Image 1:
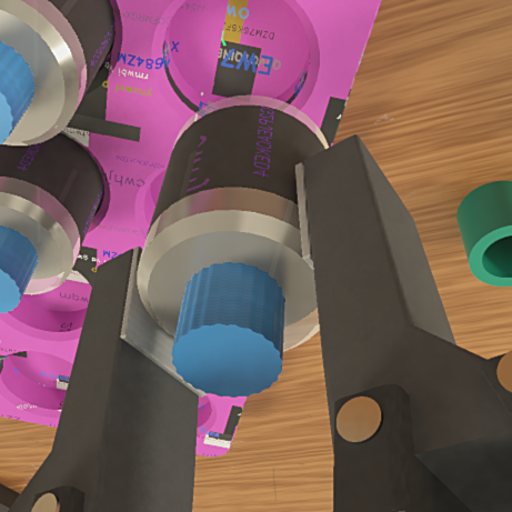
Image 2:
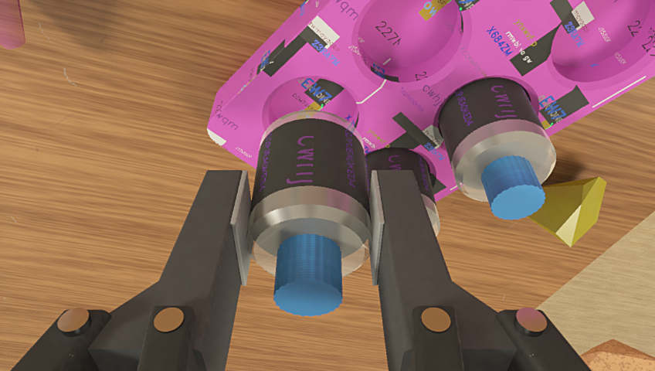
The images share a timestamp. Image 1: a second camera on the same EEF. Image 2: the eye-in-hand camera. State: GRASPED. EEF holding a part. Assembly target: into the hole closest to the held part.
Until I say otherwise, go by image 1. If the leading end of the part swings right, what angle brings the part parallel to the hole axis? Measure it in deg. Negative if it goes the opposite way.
0
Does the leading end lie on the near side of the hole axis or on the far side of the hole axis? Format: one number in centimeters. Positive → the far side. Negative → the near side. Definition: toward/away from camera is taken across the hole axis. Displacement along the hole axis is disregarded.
0.7
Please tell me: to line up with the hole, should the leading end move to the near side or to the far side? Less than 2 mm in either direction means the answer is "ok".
Near side
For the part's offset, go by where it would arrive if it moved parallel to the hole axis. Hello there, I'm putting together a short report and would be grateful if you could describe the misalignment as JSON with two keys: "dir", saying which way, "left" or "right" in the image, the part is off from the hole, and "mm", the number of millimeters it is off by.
{"dir": "right", "mm": 6}
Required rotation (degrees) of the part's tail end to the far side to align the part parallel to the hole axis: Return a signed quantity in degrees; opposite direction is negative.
0
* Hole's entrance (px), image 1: (234, 63)
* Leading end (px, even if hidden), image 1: (251, 163)
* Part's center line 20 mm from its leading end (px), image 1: (243, 228)
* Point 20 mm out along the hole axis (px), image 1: (225, 108)
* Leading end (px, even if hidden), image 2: (312, 148)
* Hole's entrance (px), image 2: (313, 120)
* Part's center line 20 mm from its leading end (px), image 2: (310, 198)
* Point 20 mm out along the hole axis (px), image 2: (312, 160)
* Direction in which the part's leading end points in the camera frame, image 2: [0.00, -0.72, 0.69]
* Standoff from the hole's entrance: 2.6 cm
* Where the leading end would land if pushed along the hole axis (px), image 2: (313, 96)
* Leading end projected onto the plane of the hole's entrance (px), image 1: (259, 100)
